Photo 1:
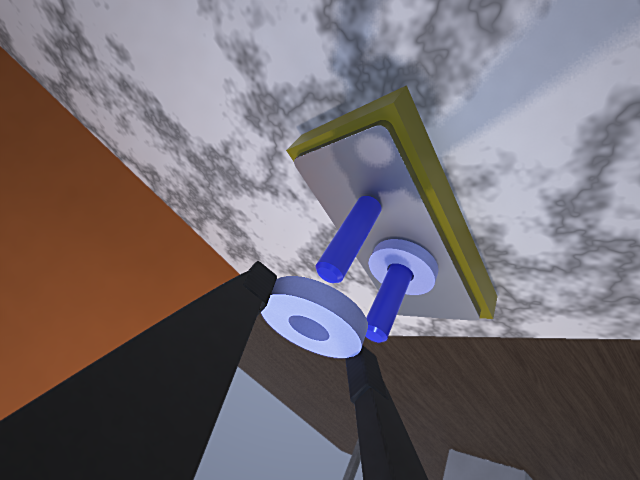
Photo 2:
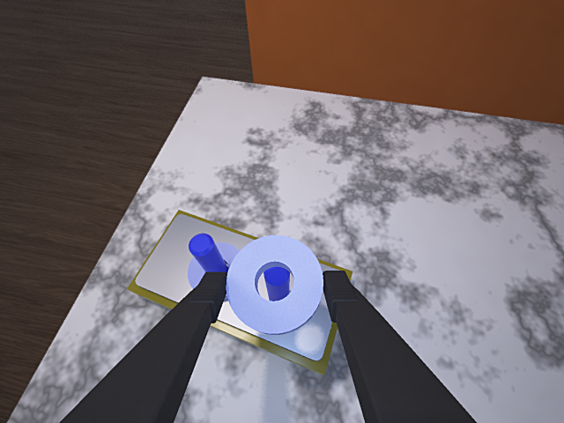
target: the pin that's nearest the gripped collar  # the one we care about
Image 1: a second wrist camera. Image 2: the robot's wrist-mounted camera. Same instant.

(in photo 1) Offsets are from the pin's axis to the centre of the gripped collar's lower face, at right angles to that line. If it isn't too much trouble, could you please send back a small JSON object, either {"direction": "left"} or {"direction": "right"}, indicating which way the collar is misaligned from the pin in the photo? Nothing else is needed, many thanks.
{"direction": "right"}

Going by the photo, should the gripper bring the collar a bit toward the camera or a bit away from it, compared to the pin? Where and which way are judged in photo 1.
A bit away from the camera, 14.0 mm.

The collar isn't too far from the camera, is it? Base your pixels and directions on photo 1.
No, it isn't.

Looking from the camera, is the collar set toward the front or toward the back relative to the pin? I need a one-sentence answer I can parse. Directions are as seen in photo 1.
It is set toward the front.

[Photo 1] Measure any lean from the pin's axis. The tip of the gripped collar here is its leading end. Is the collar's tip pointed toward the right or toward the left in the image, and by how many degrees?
Toward the left, 5°

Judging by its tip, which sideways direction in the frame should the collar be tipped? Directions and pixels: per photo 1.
Right

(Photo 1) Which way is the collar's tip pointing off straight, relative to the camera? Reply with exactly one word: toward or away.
away
